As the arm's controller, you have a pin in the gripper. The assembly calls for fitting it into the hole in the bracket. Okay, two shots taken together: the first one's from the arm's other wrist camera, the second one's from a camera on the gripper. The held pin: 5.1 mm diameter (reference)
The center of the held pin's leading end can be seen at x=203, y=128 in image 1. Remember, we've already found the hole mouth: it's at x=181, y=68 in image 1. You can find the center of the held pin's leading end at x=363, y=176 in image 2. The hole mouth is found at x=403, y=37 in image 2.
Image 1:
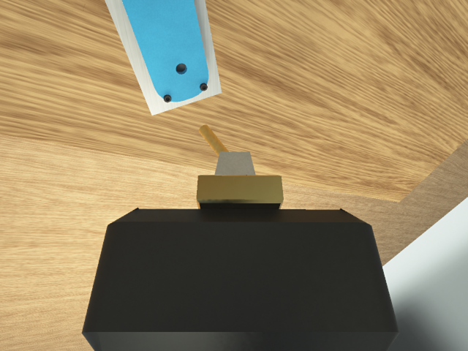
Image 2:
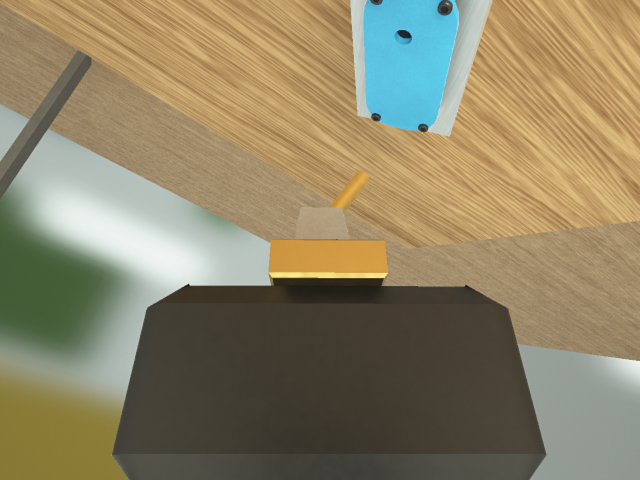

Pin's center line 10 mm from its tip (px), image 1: x=214, y=143
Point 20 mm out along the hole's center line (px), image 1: x=189, y=83
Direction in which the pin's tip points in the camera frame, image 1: [-0.56, -0.71, 0.43]
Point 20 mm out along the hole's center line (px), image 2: x=387, y=76
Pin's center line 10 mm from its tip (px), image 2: x=347, y=196
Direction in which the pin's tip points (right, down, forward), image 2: [0.56, -0.70, 0.44]
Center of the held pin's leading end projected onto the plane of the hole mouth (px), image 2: x=415, y=39
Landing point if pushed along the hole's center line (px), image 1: x=173, y=71

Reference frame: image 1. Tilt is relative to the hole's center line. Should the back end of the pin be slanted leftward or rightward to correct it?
It should be slanted leftward.

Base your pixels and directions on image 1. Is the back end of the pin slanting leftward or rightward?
It slants rightward.

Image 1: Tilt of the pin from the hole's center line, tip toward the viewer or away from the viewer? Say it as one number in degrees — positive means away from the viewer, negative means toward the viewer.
-16

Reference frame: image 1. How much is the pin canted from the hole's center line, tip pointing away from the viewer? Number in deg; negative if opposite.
-16

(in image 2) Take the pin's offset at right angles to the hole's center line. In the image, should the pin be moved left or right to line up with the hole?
Left

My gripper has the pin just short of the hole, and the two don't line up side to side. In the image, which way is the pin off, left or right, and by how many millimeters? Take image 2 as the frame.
Right, 4.7 mm
